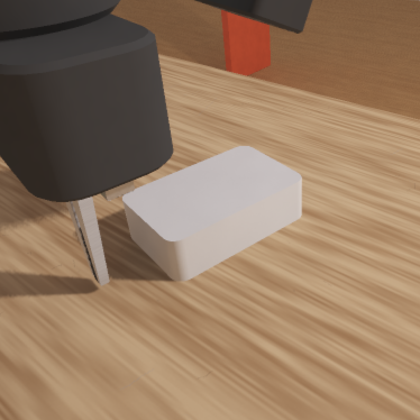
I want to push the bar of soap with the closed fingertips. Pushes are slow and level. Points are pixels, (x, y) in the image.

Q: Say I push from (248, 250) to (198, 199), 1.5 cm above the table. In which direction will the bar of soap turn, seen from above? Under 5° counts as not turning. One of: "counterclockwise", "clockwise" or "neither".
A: clockwise
